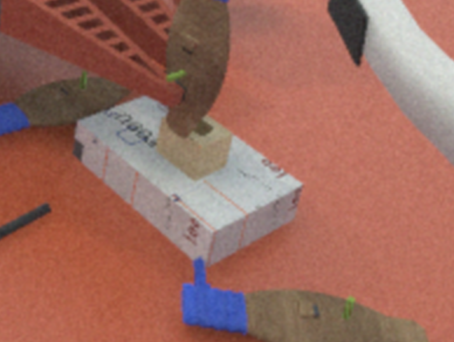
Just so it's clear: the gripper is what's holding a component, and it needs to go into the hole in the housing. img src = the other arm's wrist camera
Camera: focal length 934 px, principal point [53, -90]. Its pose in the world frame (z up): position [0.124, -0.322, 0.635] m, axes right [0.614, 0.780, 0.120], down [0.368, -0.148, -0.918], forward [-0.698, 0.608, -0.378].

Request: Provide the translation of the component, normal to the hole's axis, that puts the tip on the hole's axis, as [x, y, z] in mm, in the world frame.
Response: [-0.1, 7.3, 0.0]
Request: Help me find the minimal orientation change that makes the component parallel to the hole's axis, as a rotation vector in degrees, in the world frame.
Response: [0, 0, 0]
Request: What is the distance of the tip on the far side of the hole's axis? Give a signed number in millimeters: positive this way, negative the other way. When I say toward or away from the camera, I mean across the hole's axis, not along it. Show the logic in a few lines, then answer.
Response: Tip at [180, 131], hole at [197, 124]
Gap along the axis ≈ 0.1 mm
Pushed straight in, it lands at [180, 132]
Its miss has a component of 11.1 px toward the camera
Scale that way ≈ 1.89 px/mm
Offset = 11.1 / 1.89 = 5.9 mm
=> -5.9
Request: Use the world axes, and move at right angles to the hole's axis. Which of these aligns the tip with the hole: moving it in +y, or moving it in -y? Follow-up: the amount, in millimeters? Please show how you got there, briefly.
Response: Move right ≈ 4.4 mm, along [0.79, 0.61, 0.00]
Move away from the camera ≈ 5.9 mm, along [-0.61, 0.79, 0.00]
y: 4.4 × 0.61 + 5.9 × 0.79 = 7.3 mm
=> +y, 7.3 mm
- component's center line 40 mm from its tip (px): [205, 12]
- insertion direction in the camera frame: [-0.12, 0.92, 0.38]
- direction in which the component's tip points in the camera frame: [-0.12, 0.92, 0.38]
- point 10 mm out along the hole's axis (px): [203, 96]
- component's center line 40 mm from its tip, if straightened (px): [205, 12]
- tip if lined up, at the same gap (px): [197, 124]
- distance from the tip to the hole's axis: 7.3 mm
